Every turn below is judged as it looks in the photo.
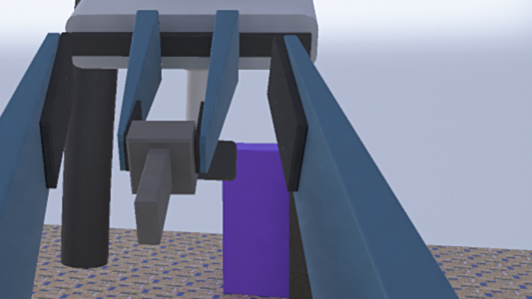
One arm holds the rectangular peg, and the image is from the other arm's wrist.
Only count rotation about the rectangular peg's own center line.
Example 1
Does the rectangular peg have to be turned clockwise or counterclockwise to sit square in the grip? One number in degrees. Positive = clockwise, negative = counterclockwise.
1

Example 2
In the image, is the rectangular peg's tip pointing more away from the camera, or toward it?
Toward
